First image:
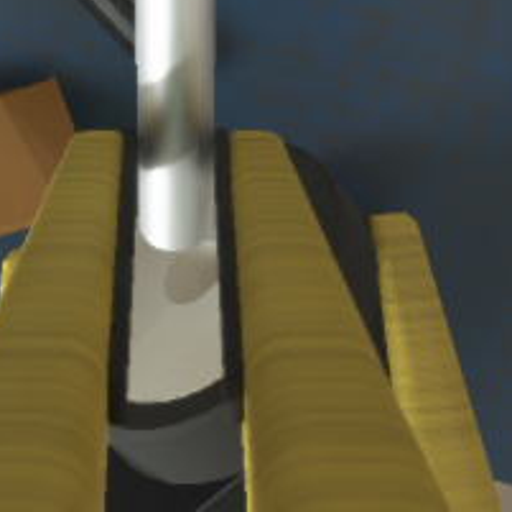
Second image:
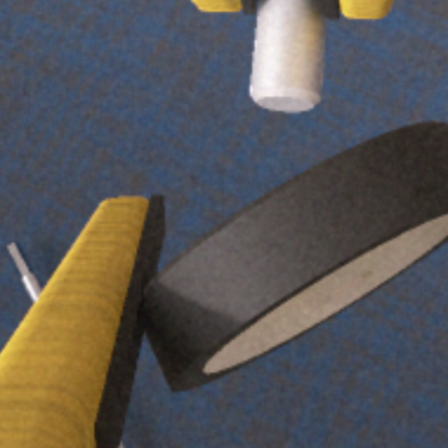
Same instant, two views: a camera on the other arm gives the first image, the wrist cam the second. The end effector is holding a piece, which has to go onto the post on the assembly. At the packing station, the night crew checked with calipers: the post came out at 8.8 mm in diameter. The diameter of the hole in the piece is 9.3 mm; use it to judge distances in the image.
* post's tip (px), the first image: (175, 228)
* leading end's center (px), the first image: (193, 271)
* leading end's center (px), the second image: (298, 216)
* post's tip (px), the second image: (284, 104)
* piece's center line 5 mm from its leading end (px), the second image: (318, 254)
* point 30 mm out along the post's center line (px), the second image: (261, 373)
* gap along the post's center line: 12.3 mm
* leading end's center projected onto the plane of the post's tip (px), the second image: (306, 115)
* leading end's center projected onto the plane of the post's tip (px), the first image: (194, 198)
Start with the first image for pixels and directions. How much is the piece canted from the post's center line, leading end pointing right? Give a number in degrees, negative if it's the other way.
-33
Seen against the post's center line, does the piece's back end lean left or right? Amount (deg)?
right, 33°
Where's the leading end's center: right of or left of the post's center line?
right
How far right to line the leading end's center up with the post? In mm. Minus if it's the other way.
-2.3
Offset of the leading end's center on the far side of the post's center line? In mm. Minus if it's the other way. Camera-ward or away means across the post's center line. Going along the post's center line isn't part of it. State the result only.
5.0
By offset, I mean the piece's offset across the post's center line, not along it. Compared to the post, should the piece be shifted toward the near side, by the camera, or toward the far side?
Toward the near side, 5.0 mm.
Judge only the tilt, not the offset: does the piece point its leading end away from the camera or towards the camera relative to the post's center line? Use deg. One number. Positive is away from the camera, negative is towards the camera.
-1
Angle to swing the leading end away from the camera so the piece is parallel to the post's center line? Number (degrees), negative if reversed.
1
